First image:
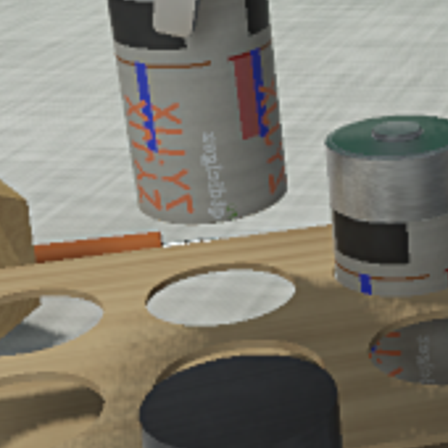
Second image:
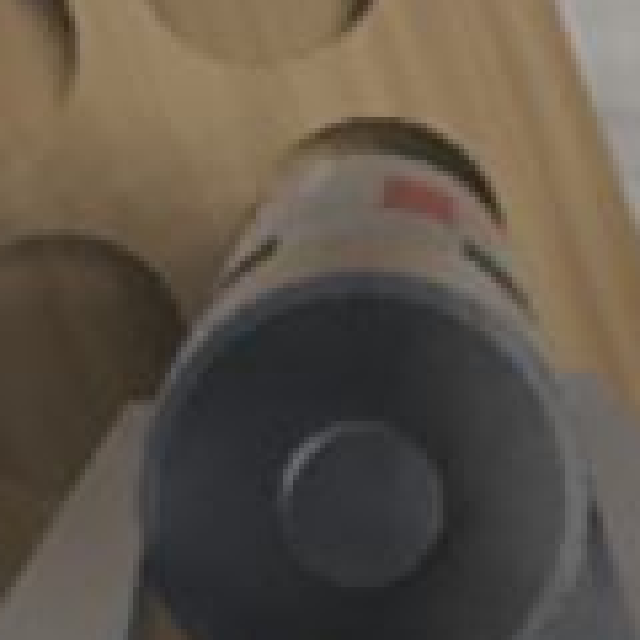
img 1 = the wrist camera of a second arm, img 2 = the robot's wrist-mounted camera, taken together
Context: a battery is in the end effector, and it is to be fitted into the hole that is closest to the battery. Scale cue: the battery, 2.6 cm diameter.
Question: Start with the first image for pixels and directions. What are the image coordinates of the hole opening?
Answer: [221, 292]
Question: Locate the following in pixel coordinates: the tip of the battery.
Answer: [213, 195]
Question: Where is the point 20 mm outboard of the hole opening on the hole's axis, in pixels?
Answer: [208, 188]
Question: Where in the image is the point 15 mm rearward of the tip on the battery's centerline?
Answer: [203, 114]
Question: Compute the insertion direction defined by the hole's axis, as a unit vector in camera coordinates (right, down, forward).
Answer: [0.05, 0.94, 0.34]
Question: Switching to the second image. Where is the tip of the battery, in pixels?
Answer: [374, 298]
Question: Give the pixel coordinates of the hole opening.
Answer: [375, 247]
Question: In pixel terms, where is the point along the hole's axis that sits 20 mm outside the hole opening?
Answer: [381, 291]
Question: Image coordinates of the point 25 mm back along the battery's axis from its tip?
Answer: [369, 376]
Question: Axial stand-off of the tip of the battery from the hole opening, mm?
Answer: 18.8 mm
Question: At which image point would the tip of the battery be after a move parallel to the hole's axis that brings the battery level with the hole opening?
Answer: [369, 256]
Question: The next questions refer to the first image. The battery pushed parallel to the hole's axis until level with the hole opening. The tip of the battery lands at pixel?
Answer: [225, 293]
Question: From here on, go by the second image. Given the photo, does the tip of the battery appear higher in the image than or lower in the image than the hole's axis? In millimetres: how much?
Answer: Lower, 0.9 mm
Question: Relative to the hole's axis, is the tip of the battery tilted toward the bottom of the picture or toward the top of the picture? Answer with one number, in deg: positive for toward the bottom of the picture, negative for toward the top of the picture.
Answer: 0.0
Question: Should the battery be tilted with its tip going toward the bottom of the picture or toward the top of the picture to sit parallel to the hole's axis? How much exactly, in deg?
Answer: 0.0 degrees
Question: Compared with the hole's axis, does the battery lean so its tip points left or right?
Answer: Right
